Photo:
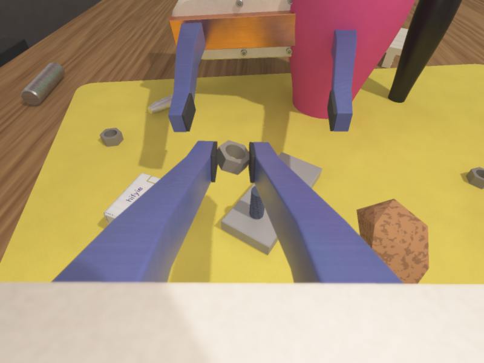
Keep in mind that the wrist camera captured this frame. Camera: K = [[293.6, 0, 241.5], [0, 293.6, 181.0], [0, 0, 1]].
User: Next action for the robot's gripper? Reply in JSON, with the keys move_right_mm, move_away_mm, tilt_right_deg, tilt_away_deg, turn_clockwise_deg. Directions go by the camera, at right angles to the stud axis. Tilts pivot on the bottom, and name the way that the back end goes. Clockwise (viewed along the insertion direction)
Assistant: {"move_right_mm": 14.0, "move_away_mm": 5.1, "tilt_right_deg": -18, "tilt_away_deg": 0, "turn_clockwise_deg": 0}
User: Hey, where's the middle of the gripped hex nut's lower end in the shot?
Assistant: (230, 163)
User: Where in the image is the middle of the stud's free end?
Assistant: (258, 190)
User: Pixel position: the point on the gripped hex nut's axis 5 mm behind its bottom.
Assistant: (234, 154)
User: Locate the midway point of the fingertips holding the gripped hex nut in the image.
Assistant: (233, 153)
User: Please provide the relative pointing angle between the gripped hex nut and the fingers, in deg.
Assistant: 70 deg
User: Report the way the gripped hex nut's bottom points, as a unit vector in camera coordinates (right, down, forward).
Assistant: [-0.34, 0.66, 0.67]
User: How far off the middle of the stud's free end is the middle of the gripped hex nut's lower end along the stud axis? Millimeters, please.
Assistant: 21.6 mm
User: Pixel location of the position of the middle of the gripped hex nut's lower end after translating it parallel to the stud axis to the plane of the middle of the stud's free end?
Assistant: (230, 196)
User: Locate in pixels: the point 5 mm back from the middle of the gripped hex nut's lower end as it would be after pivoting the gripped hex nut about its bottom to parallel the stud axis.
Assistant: (230, 154)
